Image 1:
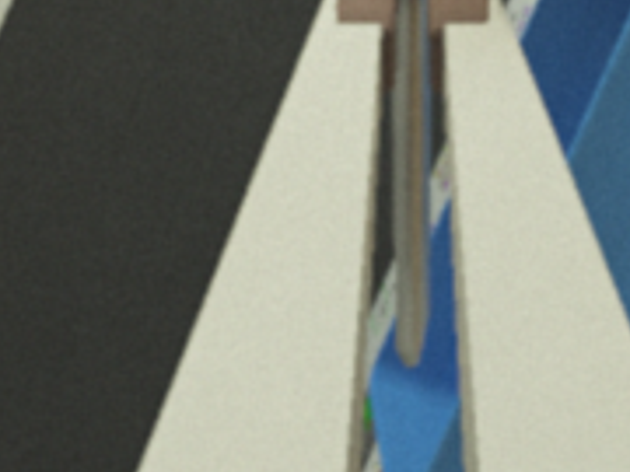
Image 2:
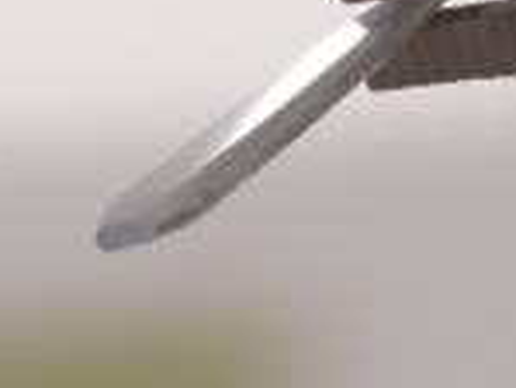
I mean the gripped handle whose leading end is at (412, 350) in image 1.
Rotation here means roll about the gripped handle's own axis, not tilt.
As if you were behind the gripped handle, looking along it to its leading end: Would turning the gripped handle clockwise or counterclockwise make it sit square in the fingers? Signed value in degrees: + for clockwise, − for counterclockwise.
-8.6

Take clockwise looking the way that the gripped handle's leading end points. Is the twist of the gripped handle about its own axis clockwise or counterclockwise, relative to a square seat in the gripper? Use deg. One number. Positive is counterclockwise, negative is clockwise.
-8.6

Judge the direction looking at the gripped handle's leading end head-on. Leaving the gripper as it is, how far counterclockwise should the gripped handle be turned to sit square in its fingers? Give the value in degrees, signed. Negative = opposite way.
-8.6

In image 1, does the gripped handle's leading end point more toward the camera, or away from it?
Away

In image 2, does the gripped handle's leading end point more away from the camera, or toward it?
Toward

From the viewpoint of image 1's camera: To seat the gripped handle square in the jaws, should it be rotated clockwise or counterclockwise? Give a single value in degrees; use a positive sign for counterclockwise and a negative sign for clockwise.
8.6
